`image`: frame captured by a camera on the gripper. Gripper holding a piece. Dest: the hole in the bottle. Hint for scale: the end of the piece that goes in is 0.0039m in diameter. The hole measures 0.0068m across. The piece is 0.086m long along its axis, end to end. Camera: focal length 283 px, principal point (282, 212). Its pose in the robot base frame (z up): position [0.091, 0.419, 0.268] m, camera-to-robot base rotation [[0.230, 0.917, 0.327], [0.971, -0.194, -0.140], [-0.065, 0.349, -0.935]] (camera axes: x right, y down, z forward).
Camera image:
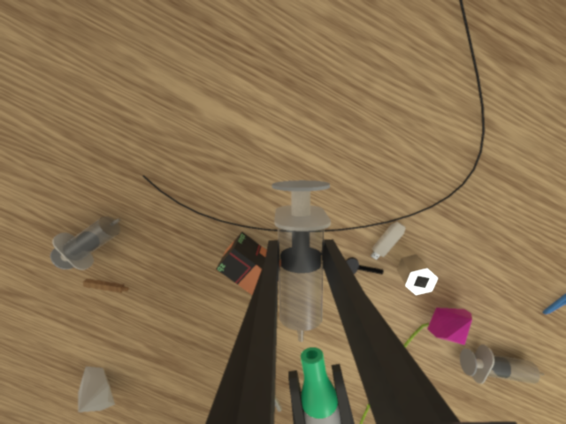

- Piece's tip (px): (300, 340)
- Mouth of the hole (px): (311, 354)
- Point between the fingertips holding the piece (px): (300, 249)
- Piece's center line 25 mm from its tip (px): (300, 298)
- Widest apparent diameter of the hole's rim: 12 px
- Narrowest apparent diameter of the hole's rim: 9 px
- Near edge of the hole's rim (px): (312, 359)
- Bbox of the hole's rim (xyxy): [305, 350, 317, 359]
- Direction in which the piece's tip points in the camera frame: [0.01, 0.97, 0.23]
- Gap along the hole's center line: 9.2 mm
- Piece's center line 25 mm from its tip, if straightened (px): (293, 299)
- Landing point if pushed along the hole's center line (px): (303, 354)

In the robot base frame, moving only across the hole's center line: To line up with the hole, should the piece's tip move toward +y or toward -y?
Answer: +y

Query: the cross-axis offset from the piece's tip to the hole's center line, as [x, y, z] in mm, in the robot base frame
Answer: [0.2, 4.6, 0.6]

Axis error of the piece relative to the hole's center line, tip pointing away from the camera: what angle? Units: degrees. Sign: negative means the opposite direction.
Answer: 0.4

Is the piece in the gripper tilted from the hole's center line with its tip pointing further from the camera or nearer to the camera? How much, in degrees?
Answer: 0.4° further

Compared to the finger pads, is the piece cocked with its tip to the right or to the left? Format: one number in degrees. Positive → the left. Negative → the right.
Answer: 0.0

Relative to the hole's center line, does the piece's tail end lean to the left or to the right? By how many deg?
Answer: 8.8° right

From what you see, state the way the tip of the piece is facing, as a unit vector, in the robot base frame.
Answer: [0.97, -0.21, 0.13]

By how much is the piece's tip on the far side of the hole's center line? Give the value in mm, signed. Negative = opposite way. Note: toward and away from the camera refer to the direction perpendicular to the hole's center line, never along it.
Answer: 1.2

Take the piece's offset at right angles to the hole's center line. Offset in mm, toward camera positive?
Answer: -1.2 mm
